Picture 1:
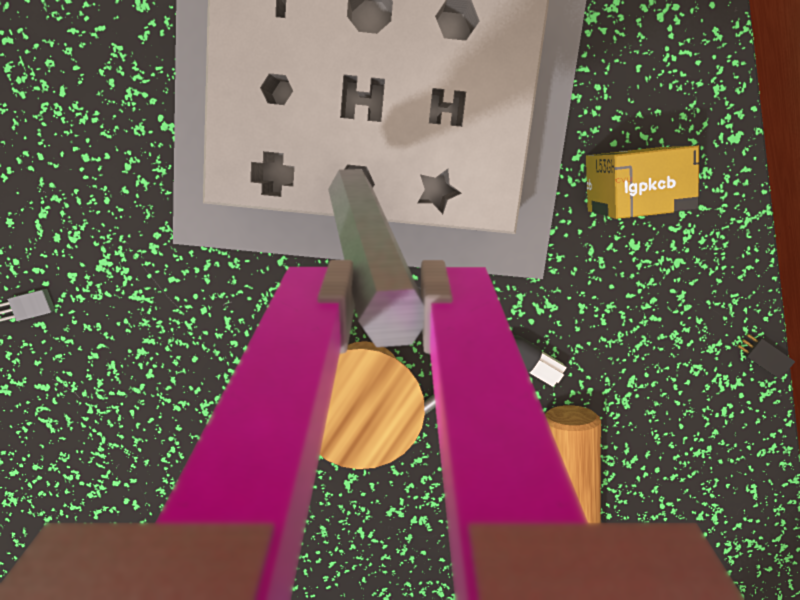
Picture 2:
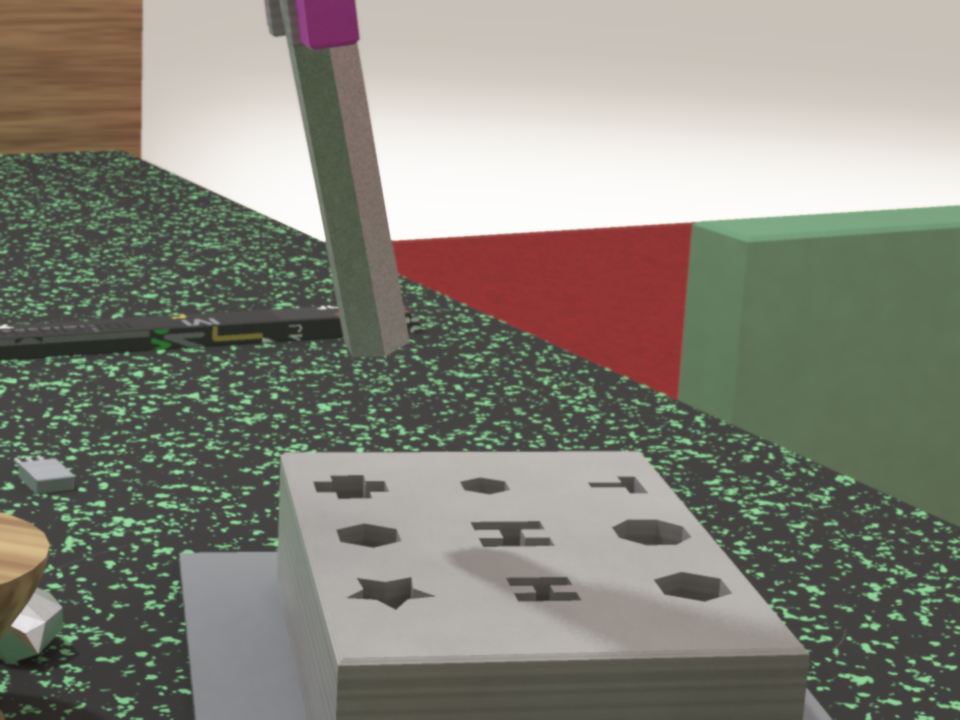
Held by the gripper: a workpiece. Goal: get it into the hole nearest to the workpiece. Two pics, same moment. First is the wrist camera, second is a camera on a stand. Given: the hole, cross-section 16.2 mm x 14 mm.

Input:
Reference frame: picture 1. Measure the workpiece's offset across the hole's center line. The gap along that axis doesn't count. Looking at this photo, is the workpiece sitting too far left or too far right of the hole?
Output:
It's sitting too far right.
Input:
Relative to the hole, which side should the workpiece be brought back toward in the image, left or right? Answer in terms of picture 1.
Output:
Left
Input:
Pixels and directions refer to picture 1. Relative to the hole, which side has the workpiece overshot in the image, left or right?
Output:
Right
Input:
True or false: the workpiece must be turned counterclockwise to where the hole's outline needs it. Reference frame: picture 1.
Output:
False
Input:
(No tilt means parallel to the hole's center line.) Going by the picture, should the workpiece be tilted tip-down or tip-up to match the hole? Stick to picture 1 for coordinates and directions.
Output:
tip-down
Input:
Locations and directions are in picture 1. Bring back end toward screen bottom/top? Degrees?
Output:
Toward screen top, 14°
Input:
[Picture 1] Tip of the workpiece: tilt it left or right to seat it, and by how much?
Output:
Right by 9°
